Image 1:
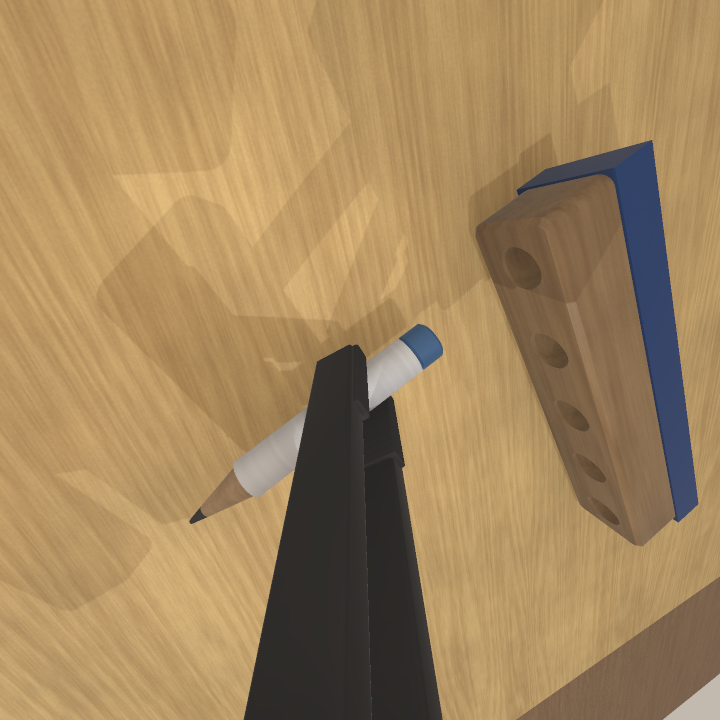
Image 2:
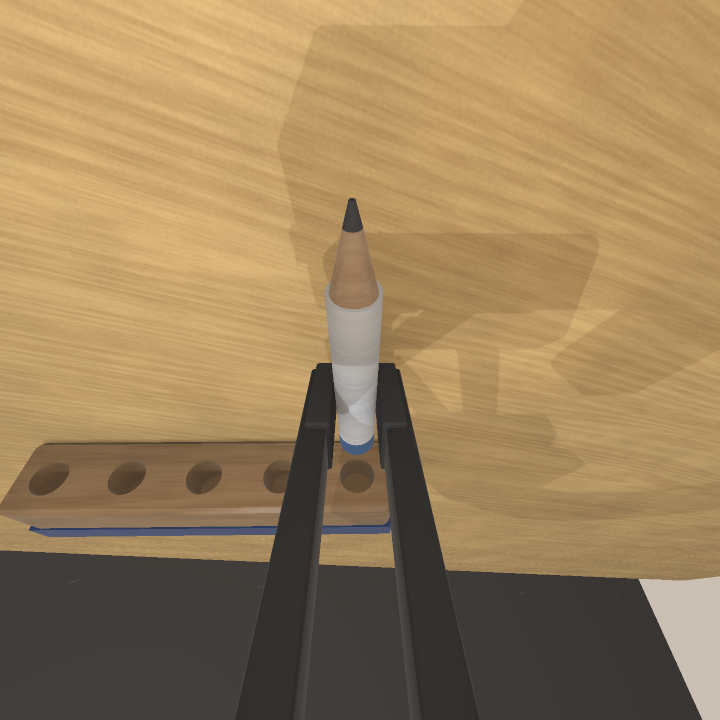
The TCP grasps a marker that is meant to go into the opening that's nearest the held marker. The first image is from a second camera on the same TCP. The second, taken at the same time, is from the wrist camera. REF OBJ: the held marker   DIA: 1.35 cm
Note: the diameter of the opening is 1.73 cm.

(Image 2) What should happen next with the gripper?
It's lined up and straight, so guide it straight in.
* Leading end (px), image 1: [431, 338]
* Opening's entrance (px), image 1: [520, 269]
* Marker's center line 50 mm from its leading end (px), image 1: [311, 429]
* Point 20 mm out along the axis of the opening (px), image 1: [477, 301]
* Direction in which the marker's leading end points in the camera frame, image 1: [0.80, -0.60, 0.10]
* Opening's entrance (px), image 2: [357, 475]
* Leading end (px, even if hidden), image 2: [356, 440]
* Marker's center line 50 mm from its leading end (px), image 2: [355, 361]
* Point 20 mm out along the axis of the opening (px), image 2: [357, 459]
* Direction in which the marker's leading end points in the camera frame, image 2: [0.00, 0.64, 0.77]
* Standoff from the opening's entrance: 41.6 mm
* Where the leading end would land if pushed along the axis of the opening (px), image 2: [356, 477]
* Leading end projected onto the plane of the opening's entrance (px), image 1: [523, 269]
